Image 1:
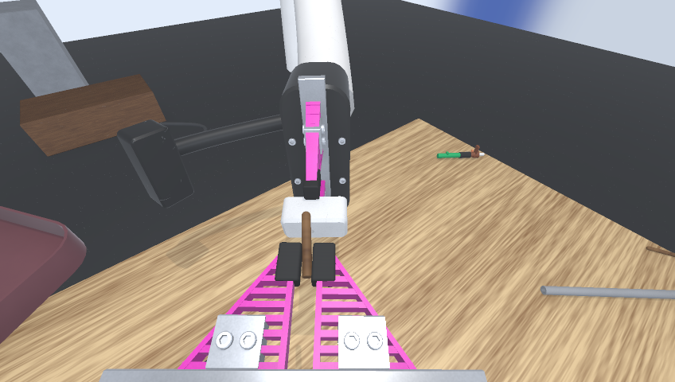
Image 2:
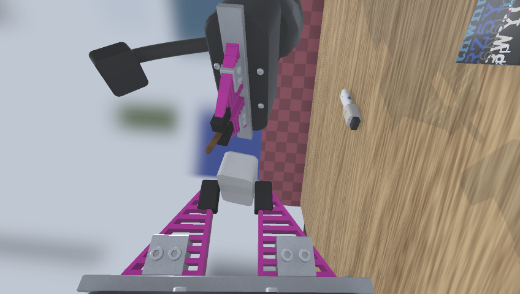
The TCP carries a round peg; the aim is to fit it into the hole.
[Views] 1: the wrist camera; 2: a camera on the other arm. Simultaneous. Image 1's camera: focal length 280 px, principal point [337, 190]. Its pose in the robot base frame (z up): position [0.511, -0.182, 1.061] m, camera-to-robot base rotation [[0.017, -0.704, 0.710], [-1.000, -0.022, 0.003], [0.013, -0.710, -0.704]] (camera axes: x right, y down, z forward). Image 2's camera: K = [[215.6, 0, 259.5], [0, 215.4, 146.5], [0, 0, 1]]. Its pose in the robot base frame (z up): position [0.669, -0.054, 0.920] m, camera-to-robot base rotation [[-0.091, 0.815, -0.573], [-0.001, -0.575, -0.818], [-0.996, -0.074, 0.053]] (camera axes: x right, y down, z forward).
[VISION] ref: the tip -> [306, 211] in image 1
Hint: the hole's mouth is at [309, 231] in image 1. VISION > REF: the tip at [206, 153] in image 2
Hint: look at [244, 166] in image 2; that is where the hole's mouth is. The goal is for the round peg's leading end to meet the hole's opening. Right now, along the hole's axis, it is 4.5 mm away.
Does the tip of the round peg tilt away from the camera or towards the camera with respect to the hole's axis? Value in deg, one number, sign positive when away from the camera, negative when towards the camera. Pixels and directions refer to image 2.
-3
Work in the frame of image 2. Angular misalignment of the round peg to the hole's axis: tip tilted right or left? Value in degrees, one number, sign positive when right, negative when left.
-8
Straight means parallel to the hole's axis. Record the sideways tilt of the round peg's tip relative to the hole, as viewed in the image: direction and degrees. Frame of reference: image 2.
Left, 8°
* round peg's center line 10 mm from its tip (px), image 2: [213, 141]
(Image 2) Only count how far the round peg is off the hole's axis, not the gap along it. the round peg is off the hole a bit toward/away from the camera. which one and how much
away, 8 mm
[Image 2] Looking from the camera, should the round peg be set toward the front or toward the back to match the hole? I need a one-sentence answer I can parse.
It should be set toward the front.
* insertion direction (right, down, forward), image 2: [-0.20, 0.79, -0.58]
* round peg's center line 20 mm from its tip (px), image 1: [306, 252]
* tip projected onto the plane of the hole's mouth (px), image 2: [204, 159]
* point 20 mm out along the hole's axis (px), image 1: [307, 265]
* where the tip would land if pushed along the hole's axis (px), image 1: [306, 204]
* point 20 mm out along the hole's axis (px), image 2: [252, 140]
